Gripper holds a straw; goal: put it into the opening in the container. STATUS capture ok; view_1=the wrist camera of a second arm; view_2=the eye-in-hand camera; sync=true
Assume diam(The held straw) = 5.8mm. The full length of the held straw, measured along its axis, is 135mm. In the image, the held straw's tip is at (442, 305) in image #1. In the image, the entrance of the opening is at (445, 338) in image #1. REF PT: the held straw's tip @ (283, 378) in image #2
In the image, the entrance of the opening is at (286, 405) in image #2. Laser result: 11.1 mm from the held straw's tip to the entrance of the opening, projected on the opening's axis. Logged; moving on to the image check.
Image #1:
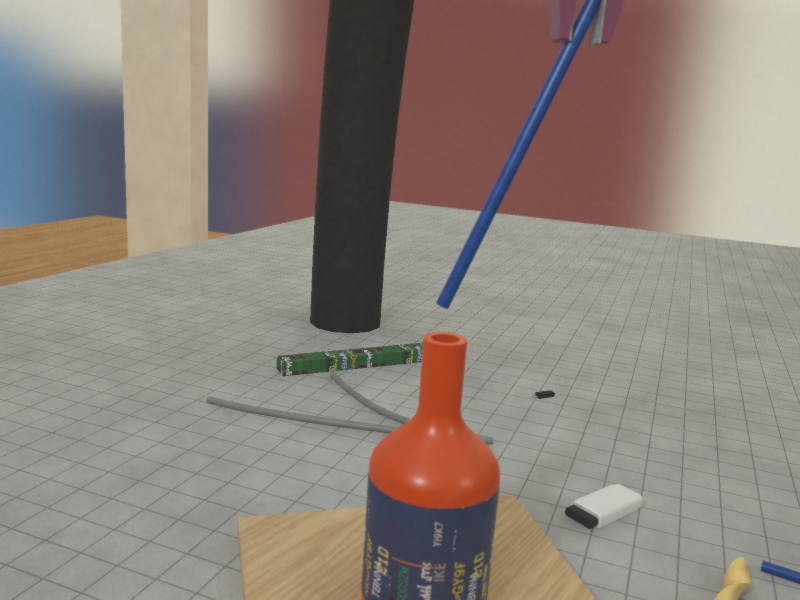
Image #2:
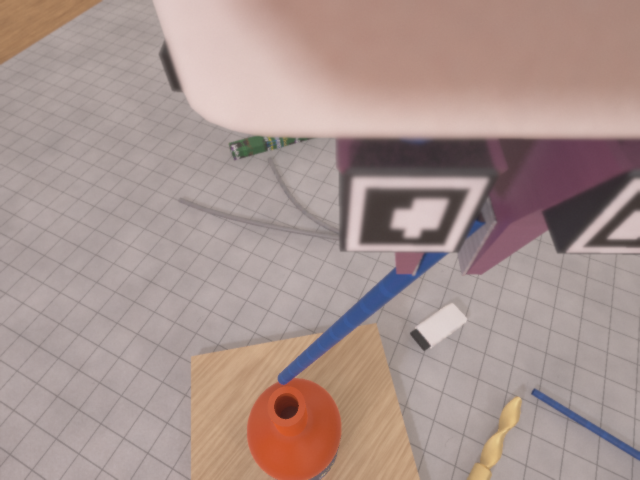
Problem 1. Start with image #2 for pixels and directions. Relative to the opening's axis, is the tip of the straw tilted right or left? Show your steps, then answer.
Tip at (283, 378)
50 mm back along its center line: (322, 344)
If it were straight, that would be at (271, 340)
The difference has a component of 50.5 px right
At about 2.75 px/mm, that's 50.5 / 2.75 = 18.4 mm
Its top leans asin(18.4 / 50) = 22° that way, so its tip points left
Answer: left

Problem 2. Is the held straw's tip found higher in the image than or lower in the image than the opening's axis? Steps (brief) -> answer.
Tip at (283, 378), opening at (286, 405)
Gap along the axis ≈ 11.1 mm
Pushed straight in, it lands at (285, 384)
Its miss has a component of 21.4 px up in the image
Scale that way ≈ 2.18 px/mm
Offset = 21.4 / 2.18 = 9.8 mm
Answer: higher
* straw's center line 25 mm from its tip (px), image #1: (468, 252)
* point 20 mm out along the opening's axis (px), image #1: (449, 291)
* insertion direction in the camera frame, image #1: [-0.06, 0.97, 0.25]
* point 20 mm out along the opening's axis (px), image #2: (282, 396)
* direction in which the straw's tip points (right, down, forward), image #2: [-0.36, 0.52, 0.78]
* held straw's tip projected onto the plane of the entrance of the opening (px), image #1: (440, 331)

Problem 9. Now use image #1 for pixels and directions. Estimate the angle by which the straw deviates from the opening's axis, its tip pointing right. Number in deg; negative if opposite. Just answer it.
-21

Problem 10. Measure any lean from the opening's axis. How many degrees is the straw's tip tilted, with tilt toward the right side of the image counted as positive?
-21°
